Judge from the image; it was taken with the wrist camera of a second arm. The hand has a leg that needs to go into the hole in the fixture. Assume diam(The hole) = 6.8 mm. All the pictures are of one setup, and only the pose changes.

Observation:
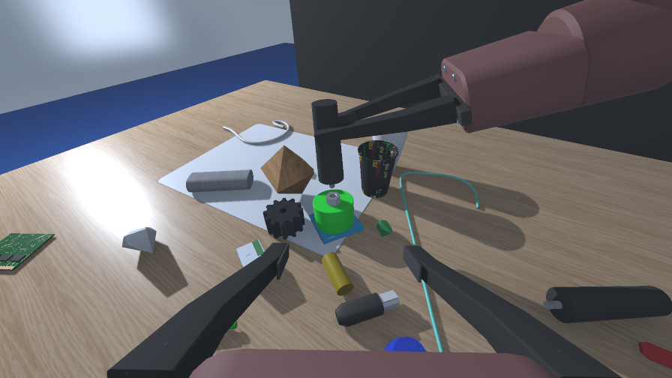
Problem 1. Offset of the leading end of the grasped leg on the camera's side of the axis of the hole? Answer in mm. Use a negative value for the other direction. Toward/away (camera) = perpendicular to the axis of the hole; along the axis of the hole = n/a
0.0
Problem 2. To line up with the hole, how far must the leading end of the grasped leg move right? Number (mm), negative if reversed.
0.0
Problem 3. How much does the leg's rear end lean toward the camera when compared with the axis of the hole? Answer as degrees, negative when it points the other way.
0.0
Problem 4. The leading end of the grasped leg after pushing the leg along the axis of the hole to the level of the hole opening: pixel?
(332, 195)

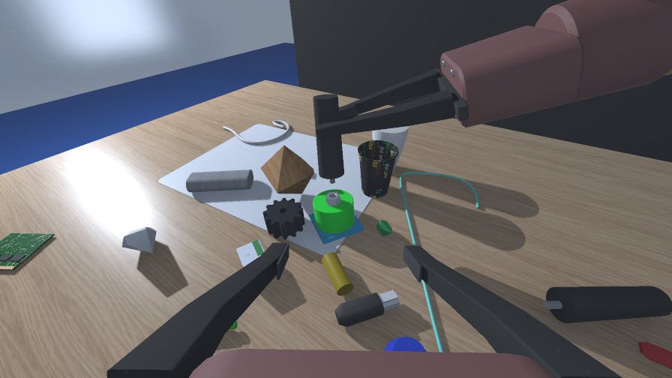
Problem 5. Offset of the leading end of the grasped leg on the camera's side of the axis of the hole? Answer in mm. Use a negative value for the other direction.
-3.8
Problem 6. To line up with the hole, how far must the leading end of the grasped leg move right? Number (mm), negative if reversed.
-0.8
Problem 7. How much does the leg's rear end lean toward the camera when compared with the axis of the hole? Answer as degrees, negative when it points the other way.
-3.5
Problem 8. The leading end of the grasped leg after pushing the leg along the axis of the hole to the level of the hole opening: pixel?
(333, 193)

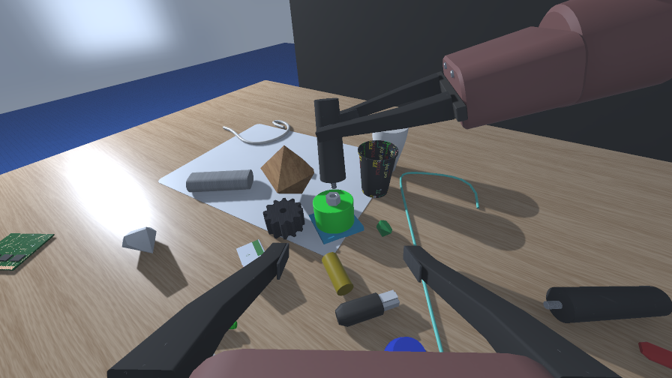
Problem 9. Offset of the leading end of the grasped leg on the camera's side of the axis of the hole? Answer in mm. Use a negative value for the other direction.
4.3
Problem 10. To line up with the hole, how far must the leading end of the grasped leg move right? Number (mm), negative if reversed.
-1.8
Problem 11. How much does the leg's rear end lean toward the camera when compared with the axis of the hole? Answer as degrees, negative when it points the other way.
-9.9
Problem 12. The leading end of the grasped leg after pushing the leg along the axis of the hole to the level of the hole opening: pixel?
(334, 197)

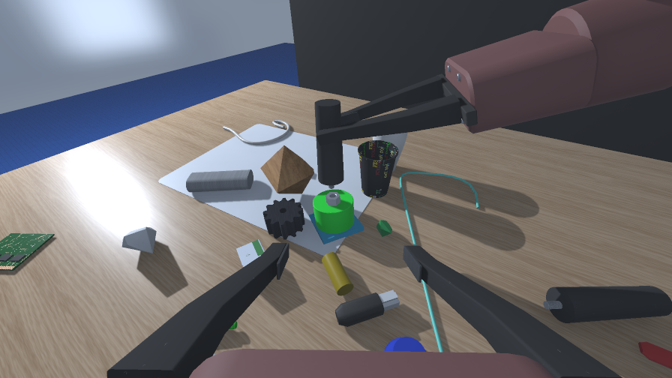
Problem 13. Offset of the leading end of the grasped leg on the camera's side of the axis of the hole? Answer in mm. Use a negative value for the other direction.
2.1
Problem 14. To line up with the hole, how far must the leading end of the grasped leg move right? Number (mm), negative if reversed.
0.6
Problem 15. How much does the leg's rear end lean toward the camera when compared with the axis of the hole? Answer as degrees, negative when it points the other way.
0.5
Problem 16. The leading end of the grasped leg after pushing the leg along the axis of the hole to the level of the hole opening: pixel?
(332, 196)

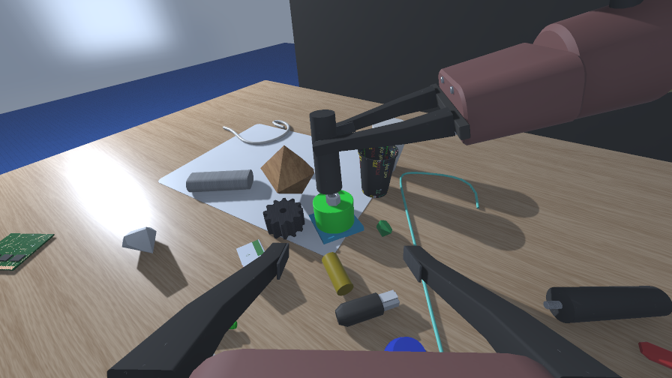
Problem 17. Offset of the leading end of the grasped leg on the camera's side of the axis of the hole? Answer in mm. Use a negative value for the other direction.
5.7
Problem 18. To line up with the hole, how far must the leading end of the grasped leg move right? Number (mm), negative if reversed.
2.6
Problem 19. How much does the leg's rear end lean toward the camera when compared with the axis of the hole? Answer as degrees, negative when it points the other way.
0.0
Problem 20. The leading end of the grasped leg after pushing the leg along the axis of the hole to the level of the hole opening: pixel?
(330, 198)

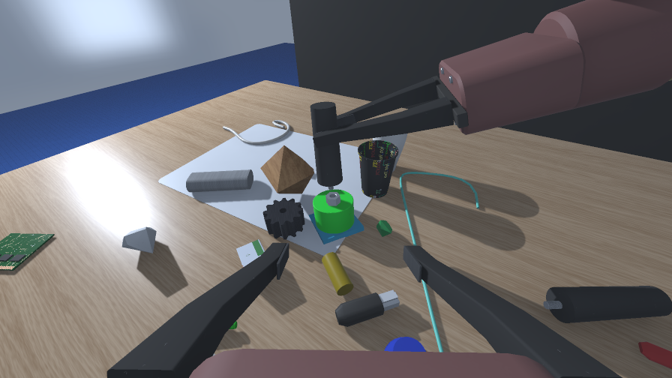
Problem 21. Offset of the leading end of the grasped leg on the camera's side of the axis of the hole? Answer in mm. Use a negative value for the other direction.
-0.4
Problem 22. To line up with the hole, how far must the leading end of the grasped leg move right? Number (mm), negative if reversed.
1.3
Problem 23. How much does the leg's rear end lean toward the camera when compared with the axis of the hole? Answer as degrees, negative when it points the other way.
-0.1
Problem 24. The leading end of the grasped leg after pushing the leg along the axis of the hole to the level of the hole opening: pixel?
(331, 195)

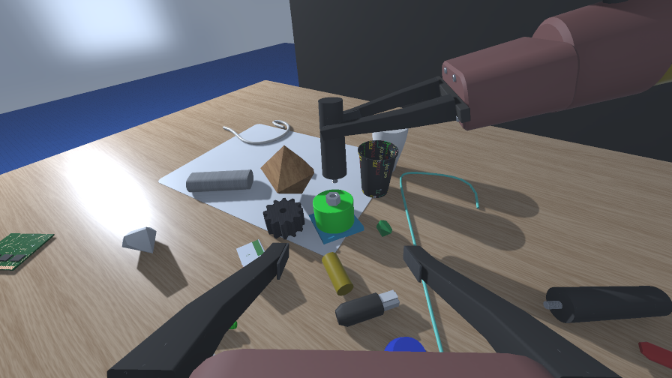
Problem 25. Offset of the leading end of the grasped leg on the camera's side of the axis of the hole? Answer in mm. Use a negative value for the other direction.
-11.3
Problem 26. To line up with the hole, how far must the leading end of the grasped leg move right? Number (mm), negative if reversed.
-3.7
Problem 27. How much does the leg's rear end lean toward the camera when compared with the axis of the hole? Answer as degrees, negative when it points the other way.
-0.5
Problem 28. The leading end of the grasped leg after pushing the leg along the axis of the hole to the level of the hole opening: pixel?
(335, 189)

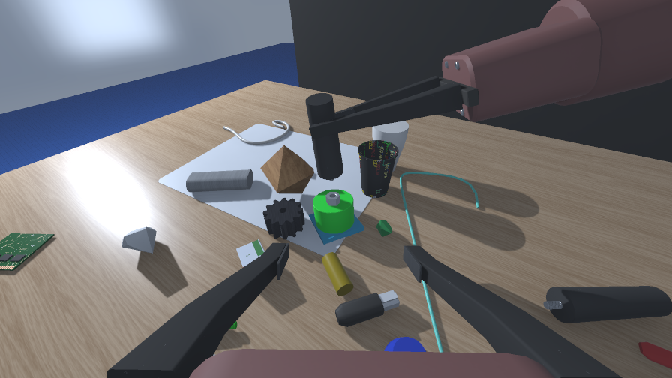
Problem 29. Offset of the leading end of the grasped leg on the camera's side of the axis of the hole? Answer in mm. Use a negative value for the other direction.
-1.8
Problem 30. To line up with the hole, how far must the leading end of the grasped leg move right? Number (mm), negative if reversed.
-0.5
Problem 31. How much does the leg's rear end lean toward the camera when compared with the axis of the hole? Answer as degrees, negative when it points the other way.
10.2
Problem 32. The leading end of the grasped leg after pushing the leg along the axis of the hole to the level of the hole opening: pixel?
(333, 194)
